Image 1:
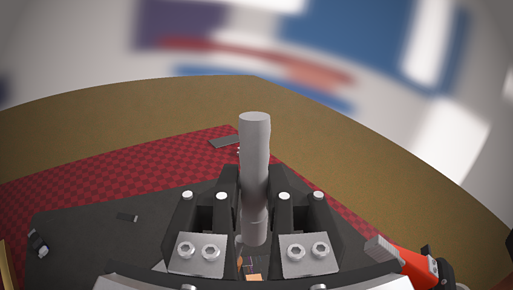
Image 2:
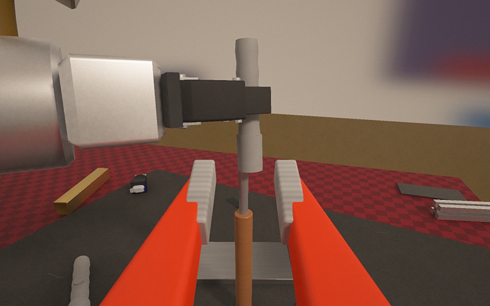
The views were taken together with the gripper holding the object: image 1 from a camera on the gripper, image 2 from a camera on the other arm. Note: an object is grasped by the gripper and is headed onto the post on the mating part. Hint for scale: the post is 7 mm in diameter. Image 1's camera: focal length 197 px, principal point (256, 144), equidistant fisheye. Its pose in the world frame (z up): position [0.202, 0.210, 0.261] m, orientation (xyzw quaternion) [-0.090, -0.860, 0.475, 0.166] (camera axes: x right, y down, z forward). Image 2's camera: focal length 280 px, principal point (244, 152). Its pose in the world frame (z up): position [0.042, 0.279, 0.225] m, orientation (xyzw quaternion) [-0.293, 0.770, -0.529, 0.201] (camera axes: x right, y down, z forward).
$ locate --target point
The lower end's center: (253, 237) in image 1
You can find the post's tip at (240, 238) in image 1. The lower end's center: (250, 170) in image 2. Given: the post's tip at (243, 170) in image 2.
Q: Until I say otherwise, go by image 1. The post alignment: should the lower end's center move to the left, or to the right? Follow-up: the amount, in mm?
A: left, 9 mm
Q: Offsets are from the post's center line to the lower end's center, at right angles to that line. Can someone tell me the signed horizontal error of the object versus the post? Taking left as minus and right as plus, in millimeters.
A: +9 mm
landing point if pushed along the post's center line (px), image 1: (252, 239)
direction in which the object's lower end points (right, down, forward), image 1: [-0.01, 0.90, 0.44]
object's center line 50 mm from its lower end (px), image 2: (248, 96)
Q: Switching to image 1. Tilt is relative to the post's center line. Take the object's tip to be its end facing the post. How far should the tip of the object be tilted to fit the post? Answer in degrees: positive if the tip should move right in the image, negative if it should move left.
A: -12°
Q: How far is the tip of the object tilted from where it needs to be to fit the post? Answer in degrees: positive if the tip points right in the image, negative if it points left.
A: +12°
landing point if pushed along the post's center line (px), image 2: (250, 174)
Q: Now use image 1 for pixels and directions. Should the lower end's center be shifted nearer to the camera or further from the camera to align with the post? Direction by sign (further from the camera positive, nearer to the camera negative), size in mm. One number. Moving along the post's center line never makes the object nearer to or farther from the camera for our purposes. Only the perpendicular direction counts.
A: -2
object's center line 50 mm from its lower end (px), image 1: (254, 179)
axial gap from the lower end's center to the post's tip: 4 mm
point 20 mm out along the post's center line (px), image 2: (243, 144)
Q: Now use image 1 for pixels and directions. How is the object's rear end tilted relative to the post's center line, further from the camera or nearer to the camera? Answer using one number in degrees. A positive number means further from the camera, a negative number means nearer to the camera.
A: 2
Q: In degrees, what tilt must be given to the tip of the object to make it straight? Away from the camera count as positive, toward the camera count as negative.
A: +2°
